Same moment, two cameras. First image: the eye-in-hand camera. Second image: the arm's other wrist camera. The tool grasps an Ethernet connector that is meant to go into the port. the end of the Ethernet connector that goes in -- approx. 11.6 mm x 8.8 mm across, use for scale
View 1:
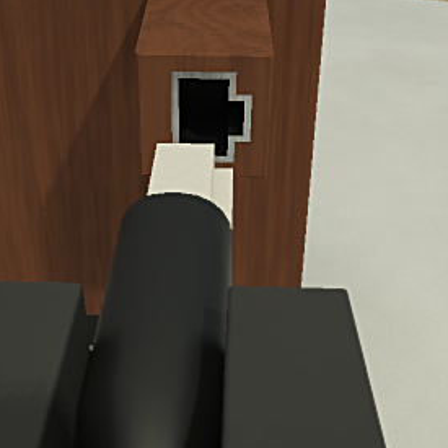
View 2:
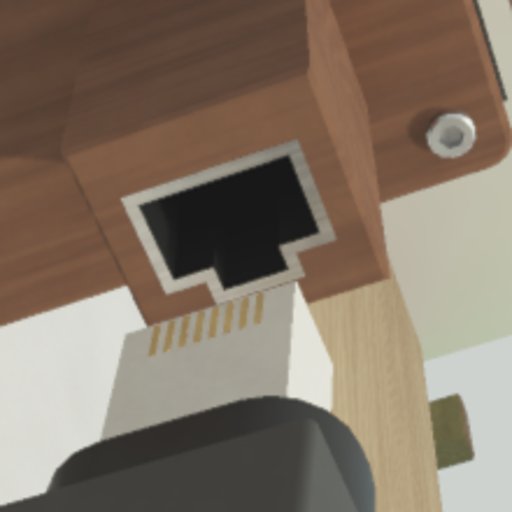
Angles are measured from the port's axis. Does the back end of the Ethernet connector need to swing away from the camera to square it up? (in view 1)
No

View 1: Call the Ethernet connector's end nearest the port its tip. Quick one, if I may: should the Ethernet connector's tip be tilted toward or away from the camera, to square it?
Away

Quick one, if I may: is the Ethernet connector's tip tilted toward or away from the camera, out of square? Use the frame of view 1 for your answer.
Toward

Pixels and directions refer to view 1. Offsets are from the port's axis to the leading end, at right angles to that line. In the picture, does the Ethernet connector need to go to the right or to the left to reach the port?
It needs to go to the right.

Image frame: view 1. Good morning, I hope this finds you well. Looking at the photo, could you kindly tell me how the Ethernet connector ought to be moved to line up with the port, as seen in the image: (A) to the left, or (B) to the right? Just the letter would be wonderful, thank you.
B

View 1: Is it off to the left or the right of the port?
left

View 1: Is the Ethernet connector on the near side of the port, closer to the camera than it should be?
Yes

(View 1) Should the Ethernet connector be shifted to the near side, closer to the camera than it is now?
No
